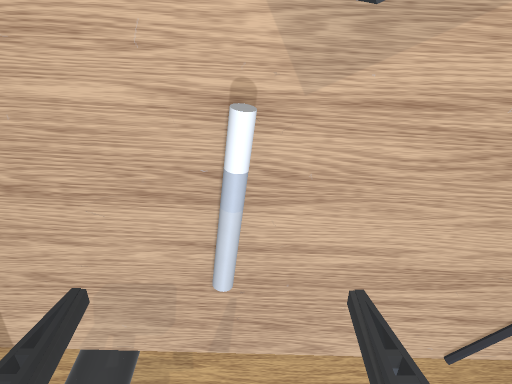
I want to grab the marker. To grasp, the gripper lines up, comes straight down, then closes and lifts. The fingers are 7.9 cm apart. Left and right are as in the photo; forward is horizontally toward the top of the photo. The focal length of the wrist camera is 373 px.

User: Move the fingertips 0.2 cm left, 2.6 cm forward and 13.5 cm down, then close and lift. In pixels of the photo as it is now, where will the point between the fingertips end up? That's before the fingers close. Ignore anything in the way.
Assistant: (231, 94)

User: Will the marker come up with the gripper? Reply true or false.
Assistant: false

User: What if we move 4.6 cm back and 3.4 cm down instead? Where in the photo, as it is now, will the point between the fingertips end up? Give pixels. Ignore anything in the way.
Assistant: (229, 315)

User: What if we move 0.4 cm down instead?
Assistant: (219, 285)

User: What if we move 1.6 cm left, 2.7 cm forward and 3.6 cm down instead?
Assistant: (176, 164)

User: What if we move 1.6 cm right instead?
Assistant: (271, 295)
